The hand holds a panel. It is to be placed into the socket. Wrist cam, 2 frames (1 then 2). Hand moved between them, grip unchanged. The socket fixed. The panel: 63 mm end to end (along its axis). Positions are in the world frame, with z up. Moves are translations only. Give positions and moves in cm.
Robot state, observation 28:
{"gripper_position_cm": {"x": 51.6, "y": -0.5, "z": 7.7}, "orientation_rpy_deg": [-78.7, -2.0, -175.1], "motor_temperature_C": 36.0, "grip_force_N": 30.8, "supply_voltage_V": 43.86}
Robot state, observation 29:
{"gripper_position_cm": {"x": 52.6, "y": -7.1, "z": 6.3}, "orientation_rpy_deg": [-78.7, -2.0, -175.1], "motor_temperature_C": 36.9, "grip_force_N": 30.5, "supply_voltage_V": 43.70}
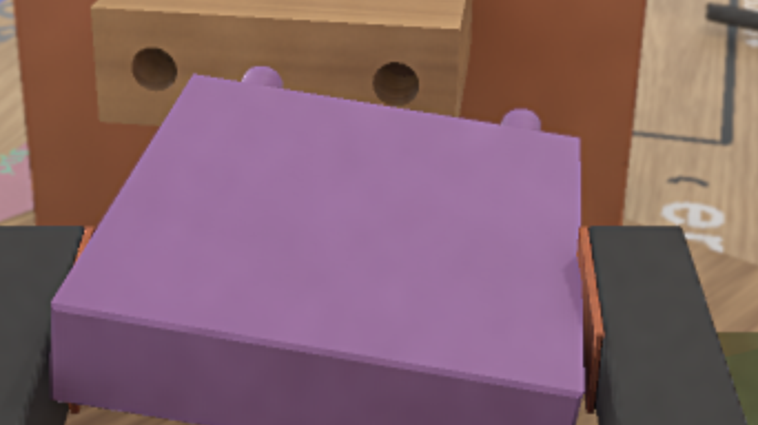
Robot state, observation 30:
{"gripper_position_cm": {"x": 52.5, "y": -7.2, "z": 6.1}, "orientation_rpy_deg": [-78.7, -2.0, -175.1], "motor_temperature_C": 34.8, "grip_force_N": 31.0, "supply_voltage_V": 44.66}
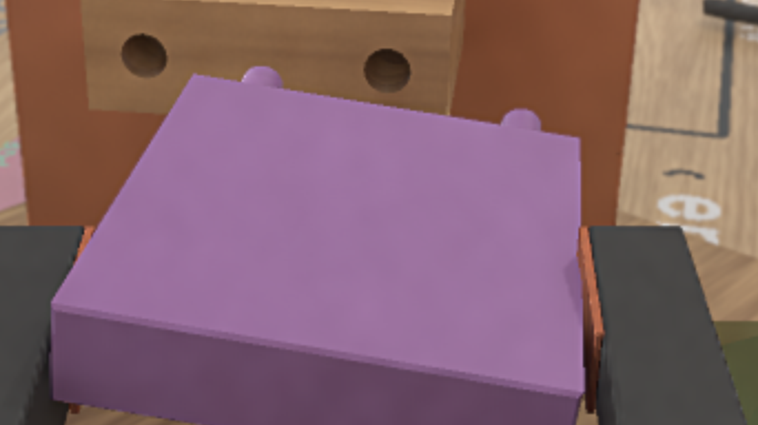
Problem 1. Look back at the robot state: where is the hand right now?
{"x": 52.5, "y": -7.2, "z": 6.1}

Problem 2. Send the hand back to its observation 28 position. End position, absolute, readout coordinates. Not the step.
{"x": 51.6, "y": -0.5, "z": 7.7}

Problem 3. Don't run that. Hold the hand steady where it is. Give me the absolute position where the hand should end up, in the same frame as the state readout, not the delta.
{"x": 52.5, "y": -7.2, "z": 6.1}

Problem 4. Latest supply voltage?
44.66 V
